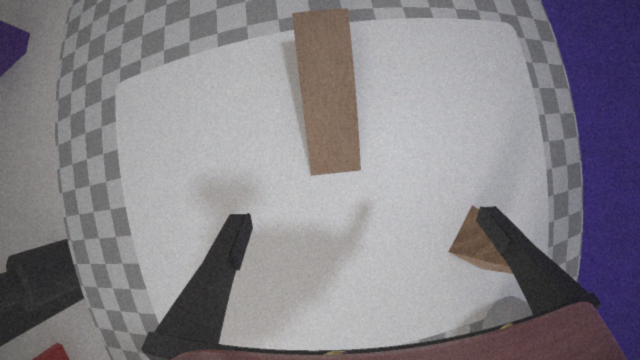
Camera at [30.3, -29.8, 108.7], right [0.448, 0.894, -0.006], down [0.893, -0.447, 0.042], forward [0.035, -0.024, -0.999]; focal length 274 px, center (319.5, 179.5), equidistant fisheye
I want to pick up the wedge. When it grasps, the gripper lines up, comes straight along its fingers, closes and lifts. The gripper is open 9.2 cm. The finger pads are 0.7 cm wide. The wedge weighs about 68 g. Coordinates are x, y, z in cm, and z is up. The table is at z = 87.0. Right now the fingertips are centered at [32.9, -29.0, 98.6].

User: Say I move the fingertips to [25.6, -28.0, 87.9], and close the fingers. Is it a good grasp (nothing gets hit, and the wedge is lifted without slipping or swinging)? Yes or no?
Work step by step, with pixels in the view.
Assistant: Open fingertips: [256, 105] and [374, 102]
Their height above the table: 0.9 cm
Way in: clear.
The fingers overlap it by 1.4 cm from their tips.
Width at the pads: 3.9 cm
Once gripped, the pads press on it head-on.
Weight: about 68 g
Center of mass: [325, 75]
The pads can hold that.
Answer: Yes

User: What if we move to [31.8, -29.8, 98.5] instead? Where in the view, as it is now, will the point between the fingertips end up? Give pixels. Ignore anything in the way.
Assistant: [340, 204]

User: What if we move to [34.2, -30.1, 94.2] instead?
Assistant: [350, 235]

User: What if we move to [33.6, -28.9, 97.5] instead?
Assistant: [377, 228]

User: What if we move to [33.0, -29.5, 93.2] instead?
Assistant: [347, 207]
